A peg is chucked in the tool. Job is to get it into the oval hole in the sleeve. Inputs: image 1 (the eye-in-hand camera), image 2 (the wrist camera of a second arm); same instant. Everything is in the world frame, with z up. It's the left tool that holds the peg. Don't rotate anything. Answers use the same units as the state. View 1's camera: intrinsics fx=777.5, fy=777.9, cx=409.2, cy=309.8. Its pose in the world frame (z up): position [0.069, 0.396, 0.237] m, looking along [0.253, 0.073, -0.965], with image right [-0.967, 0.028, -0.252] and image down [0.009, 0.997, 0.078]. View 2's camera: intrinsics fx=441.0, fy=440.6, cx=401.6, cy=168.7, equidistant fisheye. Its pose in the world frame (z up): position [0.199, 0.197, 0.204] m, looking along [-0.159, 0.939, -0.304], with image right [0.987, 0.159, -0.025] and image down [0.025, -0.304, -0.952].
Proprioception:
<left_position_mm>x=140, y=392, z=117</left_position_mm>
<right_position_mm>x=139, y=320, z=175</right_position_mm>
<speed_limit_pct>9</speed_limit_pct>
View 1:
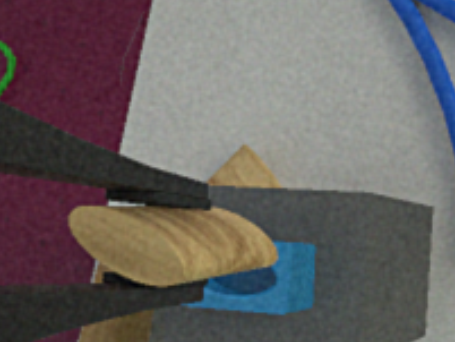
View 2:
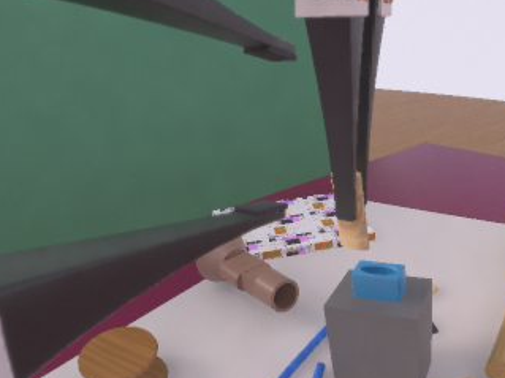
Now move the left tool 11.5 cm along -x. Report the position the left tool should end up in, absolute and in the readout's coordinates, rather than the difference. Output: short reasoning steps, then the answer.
Now at x=140, y=392, z=117
Move by x=-115, y=0, z=0
x: 140 - 115 = 25
y: 392 + 0 = 392
z: 117 + 0 = 117
Answer: x=25, y=392, z=117
